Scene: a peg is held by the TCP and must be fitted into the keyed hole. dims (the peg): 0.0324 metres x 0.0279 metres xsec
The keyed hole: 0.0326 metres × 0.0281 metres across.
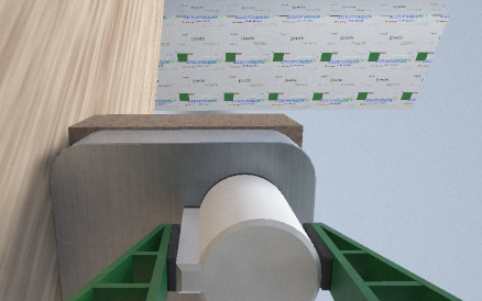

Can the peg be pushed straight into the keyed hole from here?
Yes. It's lined up and straight, so slide it straight in.
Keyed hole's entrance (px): (243, 216)
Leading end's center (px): (243, 218)
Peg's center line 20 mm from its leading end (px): (249, 239)
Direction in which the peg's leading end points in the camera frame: [0.00, -0.31, 0.95]
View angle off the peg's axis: 18°
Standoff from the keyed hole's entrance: 1.1 mm
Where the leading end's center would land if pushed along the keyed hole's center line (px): (243, 216)
